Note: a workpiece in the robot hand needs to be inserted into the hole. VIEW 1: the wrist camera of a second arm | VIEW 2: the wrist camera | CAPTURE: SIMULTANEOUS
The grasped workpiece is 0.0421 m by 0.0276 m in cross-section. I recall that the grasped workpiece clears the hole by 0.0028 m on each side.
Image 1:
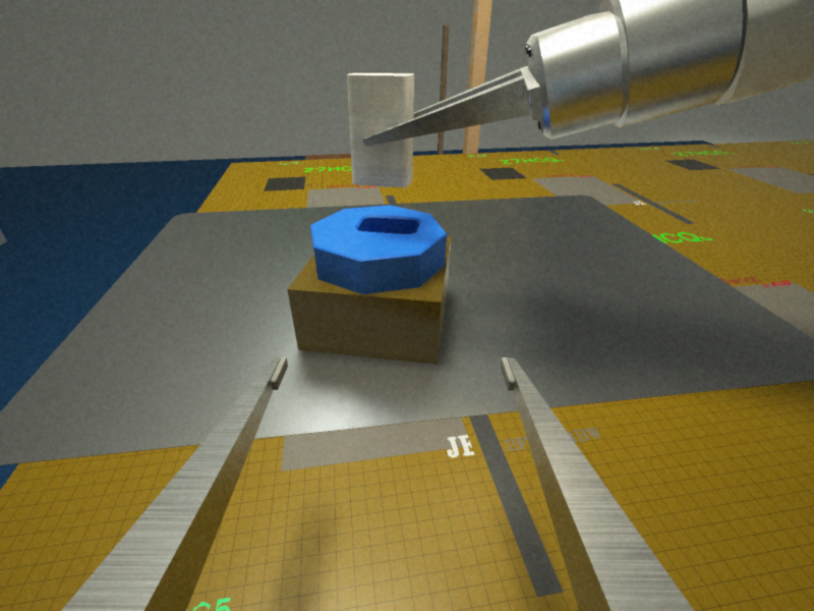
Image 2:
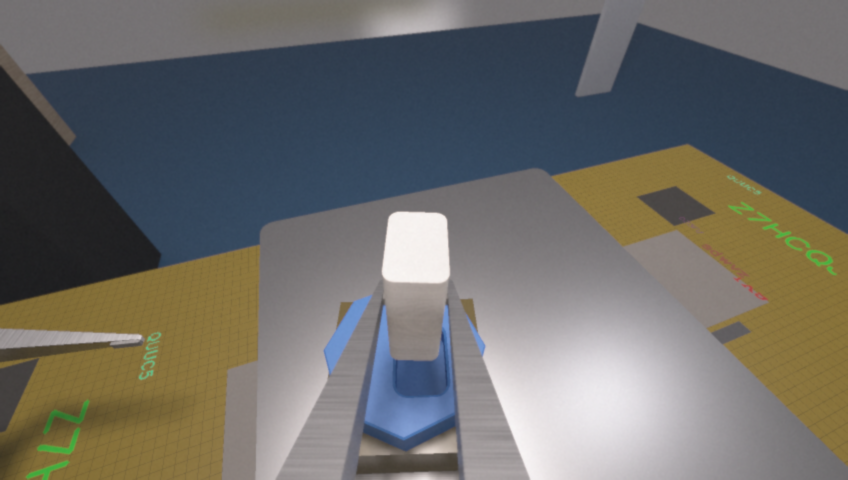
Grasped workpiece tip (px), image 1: [383, 181]
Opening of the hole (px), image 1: [388, 223]
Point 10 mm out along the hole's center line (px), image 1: [388, 212]
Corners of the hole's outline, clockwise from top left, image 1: [364, 214], [420, 218], [415, 233], [354, 230]
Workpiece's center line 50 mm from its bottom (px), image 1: [381, 108]
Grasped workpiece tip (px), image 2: [415, 326]
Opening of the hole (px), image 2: [420, 357]
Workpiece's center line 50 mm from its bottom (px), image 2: [416, 273]
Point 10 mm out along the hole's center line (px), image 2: [420, 350]
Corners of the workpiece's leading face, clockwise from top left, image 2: [394, 295], [437, 297], [438, 360], [388, 359]
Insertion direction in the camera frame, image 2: [0.00, 0.70, 0.72]
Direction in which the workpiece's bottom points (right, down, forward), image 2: [-0.03, 0.70, 0.72]
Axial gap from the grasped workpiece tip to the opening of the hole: 35.2 mm
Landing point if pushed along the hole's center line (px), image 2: [416, 352]
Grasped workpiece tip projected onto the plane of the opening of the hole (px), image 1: [384, 225]

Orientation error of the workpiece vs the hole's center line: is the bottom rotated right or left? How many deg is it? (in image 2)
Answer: Left, 2°

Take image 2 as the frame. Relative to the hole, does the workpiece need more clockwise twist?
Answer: No.

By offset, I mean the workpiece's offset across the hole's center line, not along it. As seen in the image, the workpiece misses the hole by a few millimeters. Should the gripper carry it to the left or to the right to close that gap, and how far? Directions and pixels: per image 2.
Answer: To the right, 3.0 mm

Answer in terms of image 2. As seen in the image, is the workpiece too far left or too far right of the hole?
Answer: Too far left

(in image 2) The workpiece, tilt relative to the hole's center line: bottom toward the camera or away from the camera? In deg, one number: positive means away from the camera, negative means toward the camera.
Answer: 0

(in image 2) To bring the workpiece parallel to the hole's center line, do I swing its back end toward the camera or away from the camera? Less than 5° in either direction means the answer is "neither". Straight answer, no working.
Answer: neither

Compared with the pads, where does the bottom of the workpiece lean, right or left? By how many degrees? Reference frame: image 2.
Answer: Left, 2°

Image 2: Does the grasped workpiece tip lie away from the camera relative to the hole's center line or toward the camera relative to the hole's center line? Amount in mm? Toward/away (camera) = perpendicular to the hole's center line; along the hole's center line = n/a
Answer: Away, 3.2 mm

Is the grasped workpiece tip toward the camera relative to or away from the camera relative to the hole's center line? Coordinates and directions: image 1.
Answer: Toward
